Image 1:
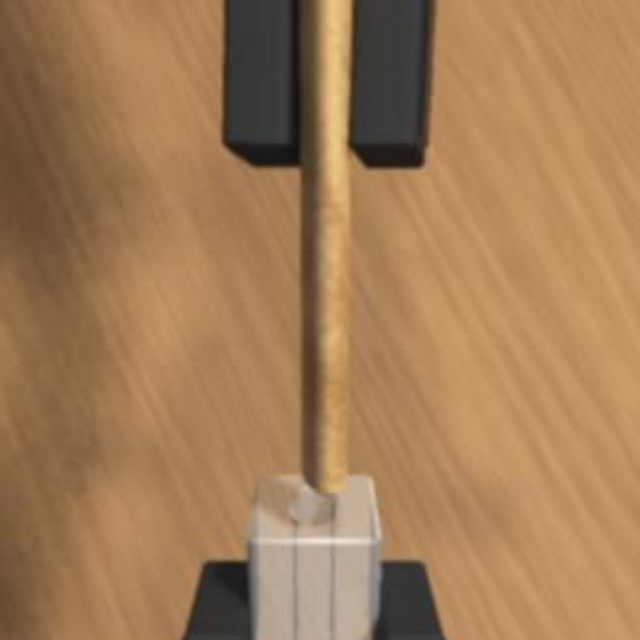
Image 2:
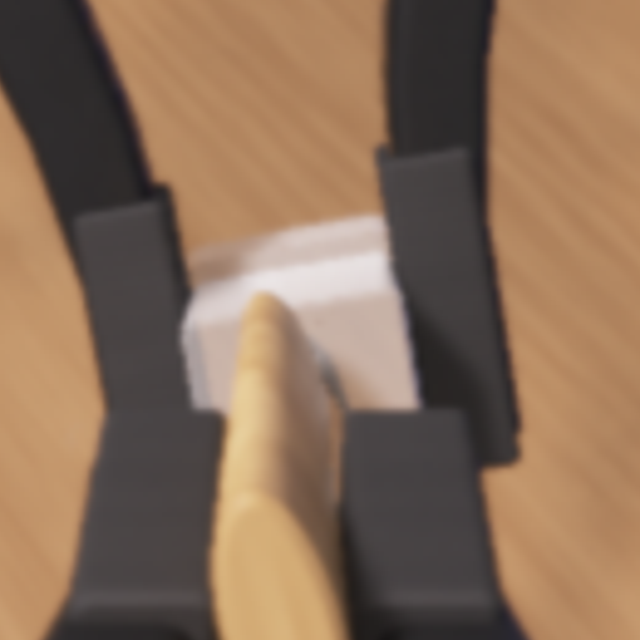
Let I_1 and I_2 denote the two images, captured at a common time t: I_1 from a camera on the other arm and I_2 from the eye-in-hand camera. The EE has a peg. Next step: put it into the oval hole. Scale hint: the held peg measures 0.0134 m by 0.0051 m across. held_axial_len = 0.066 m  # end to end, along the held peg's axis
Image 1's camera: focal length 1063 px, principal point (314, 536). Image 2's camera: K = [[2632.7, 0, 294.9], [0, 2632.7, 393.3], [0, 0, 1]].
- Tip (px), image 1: (323, 478)
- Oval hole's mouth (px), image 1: (314, 504)
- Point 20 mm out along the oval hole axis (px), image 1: (314, 346)
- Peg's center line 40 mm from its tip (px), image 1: (324, 110)
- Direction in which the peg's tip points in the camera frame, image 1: [0.00, 0.93, 0.37]
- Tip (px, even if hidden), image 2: (285, 383)
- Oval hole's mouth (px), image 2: (319, 471)
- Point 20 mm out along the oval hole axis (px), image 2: (323, 535)
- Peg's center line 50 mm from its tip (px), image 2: (284, 554)
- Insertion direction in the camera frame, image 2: [0.00, -0.17, 0.99]
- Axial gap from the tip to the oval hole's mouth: 6 mm
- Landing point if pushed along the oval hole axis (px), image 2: (285, 369)
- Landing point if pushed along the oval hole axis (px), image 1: (323, 526)
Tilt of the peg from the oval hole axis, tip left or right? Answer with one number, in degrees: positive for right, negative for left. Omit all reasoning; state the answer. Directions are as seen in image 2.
0.0
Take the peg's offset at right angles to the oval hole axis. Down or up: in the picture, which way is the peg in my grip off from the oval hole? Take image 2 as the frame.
up
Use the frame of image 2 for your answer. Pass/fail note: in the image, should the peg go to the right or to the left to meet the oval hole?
To the right
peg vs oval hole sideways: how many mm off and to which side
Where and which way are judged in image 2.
2 mm, left
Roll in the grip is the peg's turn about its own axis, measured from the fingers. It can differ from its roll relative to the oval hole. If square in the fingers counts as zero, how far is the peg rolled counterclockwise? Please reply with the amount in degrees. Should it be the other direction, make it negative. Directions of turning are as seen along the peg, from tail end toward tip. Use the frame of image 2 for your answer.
+15.0
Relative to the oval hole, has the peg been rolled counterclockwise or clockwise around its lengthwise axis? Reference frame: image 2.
Counterclockwise
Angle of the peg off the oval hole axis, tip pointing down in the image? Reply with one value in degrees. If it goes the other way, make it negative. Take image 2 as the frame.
0.0
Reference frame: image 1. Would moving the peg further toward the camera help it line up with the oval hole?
No
